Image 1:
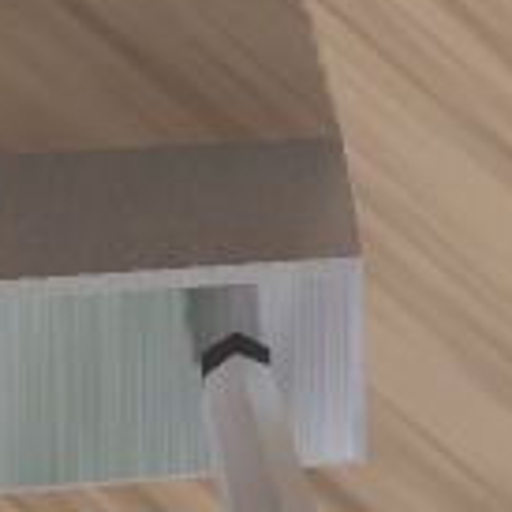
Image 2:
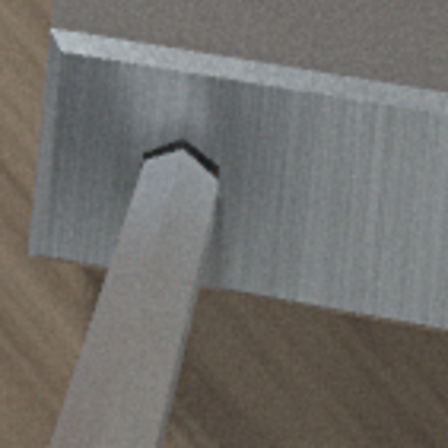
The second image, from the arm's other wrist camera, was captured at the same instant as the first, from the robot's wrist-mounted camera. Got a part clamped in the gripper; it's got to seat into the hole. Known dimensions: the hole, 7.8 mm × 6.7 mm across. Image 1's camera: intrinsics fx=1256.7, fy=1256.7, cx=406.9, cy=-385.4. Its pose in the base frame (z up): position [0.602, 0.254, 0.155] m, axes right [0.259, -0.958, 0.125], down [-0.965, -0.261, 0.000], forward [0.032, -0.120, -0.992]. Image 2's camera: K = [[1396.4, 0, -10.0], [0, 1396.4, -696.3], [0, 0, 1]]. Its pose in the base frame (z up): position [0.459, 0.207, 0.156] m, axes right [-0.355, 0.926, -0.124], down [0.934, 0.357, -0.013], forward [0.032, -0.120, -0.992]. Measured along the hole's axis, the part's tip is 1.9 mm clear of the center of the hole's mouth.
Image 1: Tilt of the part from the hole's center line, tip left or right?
Left
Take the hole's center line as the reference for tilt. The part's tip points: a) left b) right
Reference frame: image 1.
a
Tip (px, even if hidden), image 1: (235, 388)
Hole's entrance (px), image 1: (235, 370)
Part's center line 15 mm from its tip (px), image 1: (264, 492)
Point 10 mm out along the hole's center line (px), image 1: (234, 437)
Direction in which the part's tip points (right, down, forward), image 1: [-0.29, 0.00, 0.96]
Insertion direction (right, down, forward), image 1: [-0.12, 0.00, 0.99]
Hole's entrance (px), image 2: (179, 181)
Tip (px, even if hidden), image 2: (180, 189)
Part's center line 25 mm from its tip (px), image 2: (122, 394)
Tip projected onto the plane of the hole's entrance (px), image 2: (179, 175)
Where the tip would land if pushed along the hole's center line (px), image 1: (235, 376)
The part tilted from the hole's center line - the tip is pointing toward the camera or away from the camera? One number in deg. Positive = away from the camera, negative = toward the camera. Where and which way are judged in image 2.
1
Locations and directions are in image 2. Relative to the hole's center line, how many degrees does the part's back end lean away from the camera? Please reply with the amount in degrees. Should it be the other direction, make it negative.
-1
